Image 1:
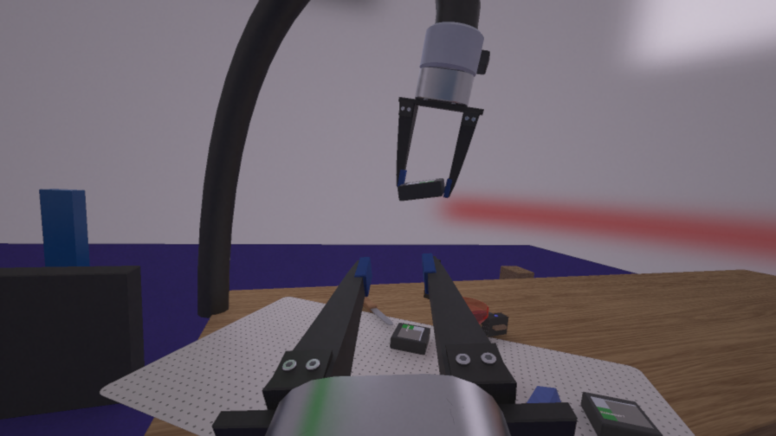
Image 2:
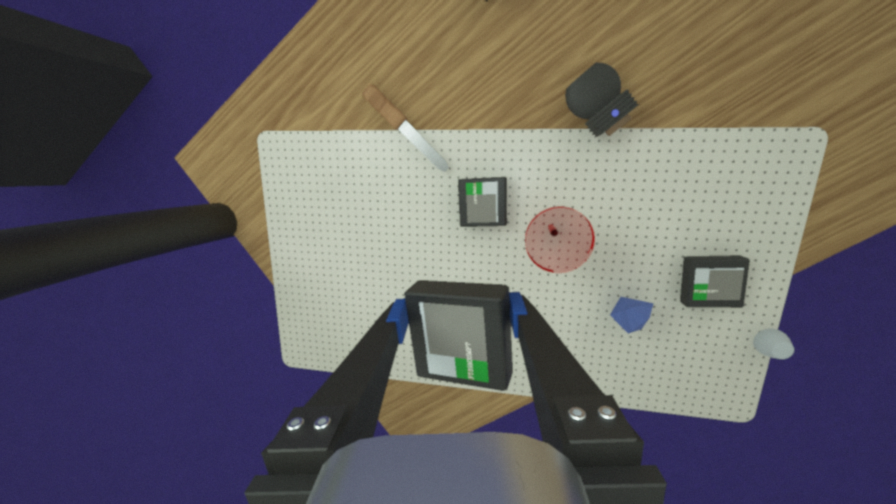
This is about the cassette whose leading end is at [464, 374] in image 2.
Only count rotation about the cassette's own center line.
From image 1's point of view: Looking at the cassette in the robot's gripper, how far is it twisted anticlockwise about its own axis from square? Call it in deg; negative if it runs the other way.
+18

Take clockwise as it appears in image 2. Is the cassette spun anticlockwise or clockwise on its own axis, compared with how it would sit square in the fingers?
Clockwise

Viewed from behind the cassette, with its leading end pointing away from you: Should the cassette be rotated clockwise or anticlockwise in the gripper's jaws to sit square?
Anticlockwise
